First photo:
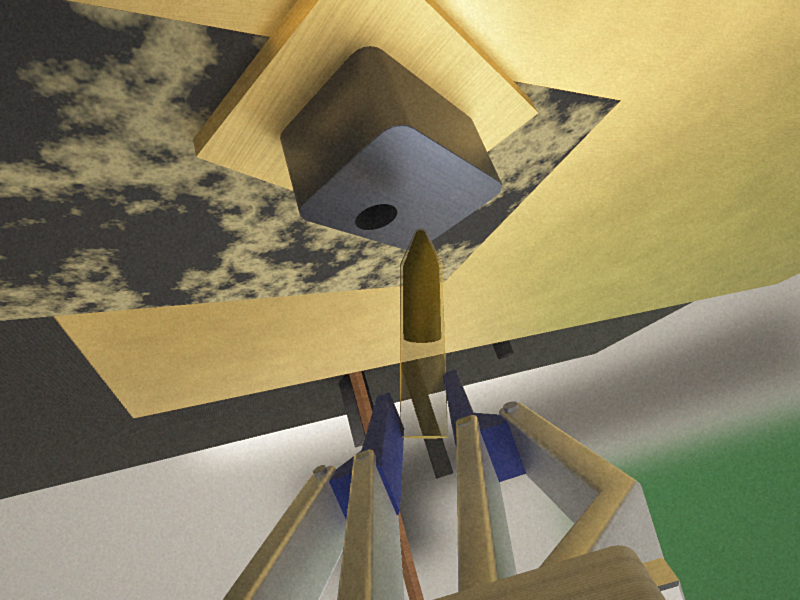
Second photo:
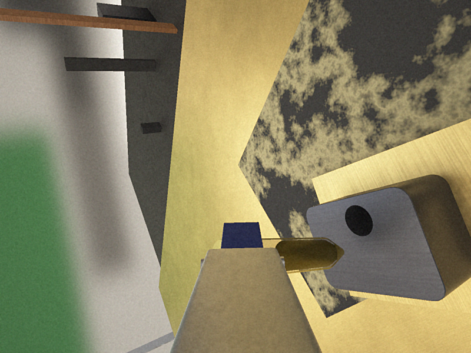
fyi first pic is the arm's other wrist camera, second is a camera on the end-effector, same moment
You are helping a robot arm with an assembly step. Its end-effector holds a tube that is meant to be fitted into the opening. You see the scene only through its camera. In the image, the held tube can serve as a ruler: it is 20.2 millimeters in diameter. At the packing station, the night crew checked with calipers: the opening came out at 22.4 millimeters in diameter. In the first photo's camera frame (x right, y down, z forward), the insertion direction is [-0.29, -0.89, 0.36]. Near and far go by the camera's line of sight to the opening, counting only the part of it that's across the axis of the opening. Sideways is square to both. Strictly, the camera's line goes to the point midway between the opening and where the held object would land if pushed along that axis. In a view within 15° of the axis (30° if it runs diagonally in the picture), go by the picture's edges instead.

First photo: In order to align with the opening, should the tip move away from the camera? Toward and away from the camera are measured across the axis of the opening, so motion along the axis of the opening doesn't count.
yes
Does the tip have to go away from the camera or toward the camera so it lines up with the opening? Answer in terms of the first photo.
away
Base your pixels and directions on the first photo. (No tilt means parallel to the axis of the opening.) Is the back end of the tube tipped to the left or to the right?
left
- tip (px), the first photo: [420, 230]
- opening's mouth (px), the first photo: [376, 217]
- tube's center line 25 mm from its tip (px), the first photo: [421, 278]
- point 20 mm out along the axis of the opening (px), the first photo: [387, 251]
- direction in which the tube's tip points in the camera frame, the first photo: [0.00, -0.94, 0.33]
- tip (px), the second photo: [341, 251]
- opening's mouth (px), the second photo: [358, 220]
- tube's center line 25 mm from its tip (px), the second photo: [317, 253]
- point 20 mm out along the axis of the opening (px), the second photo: [338, 228]
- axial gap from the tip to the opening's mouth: 17 mm
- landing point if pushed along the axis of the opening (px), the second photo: [357, 244]
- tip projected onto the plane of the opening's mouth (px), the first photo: [410, 203]
